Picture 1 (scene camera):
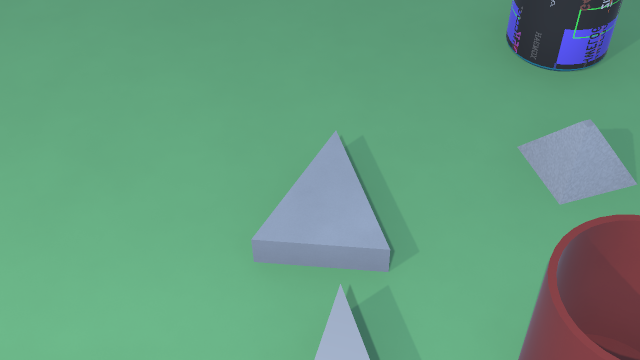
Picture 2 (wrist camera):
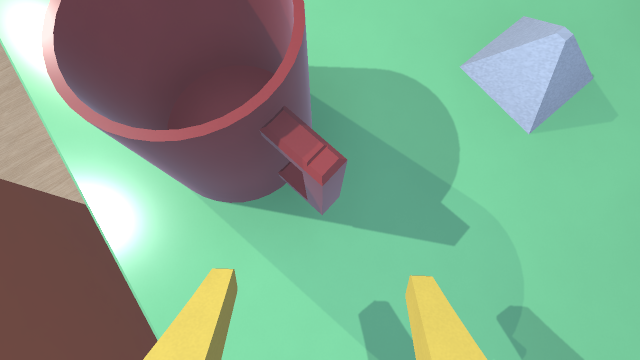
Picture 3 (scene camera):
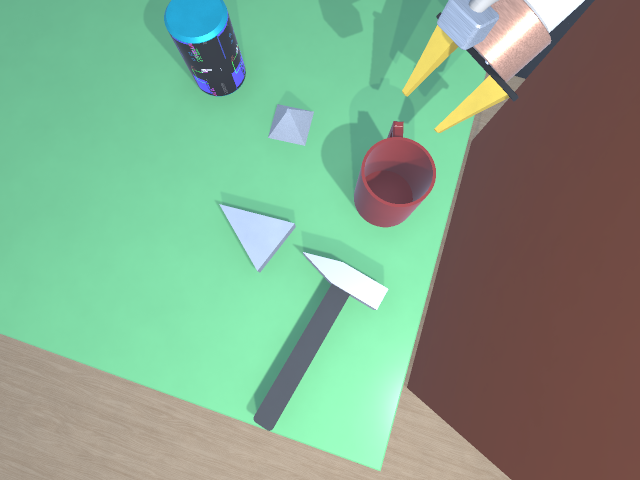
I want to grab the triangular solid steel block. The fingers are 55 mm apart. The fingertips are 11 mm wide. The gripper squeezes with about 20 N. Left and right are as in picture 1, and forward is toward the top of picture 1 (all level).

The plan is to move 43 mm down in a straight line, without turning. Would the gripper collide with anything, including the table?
No
